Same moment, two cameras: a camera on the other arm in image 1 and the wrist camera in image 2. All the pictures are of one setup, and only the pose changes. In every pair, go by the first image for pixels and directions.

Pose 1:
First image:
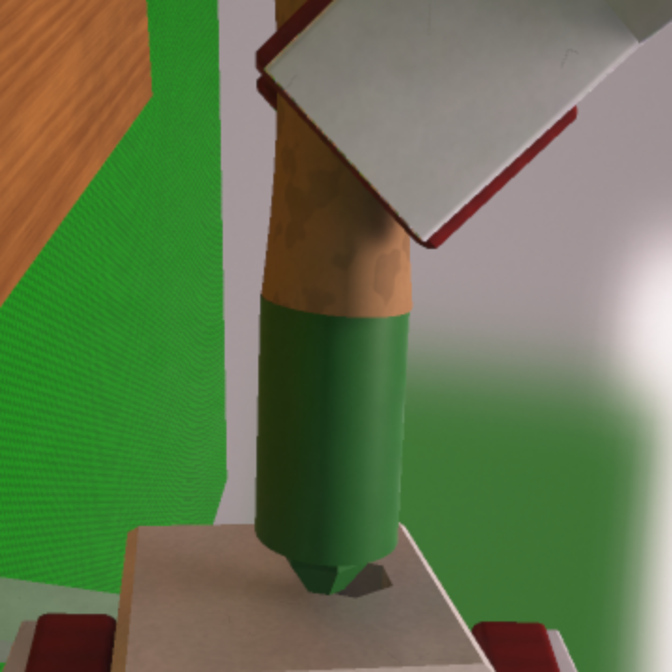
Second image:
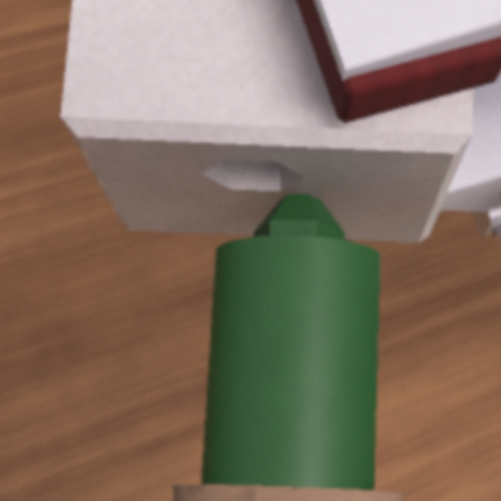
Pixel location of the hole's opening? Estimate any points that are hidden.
(346, 576)

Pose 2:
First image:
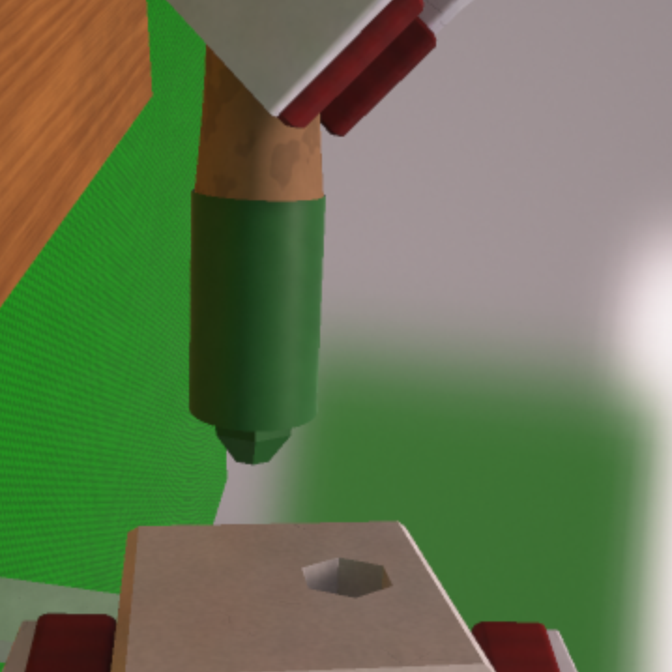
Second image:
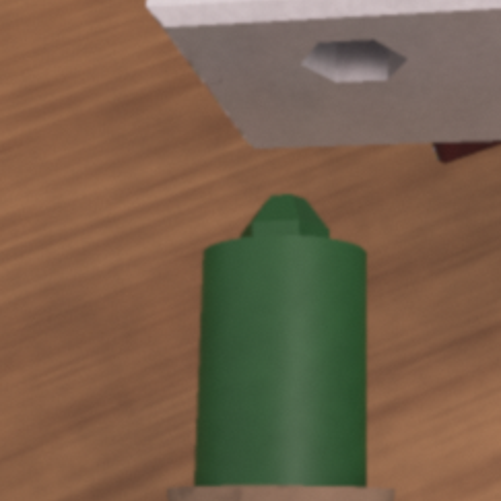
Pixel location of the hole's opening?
(346, 576)
